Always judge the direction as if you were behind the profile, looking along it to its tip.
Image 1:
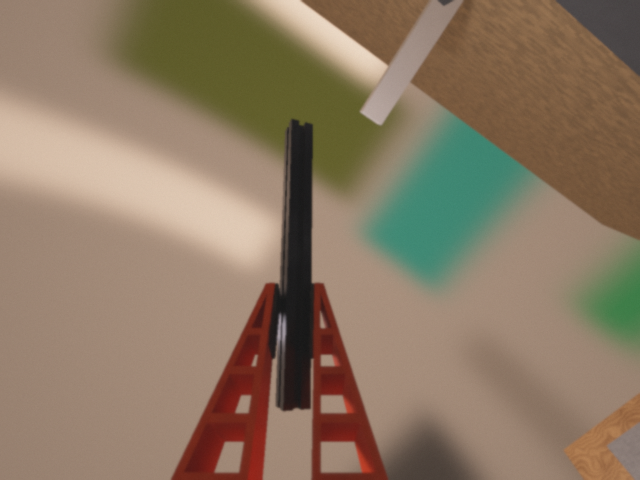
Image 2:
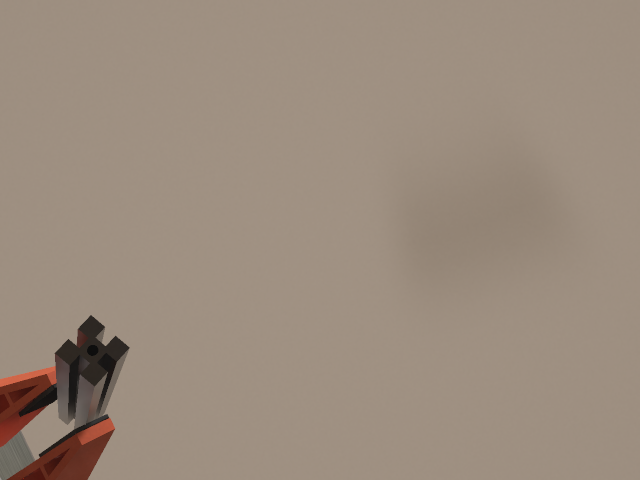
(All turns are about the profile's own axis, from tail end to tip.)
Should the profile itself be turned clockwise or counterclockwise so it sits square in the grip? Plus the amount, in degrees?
counterclockwise, 22°

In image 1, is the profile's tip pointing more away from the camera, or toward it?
away

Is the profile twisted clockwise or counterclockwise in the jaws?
clockwise

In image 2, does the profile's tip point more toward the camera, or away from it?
toward
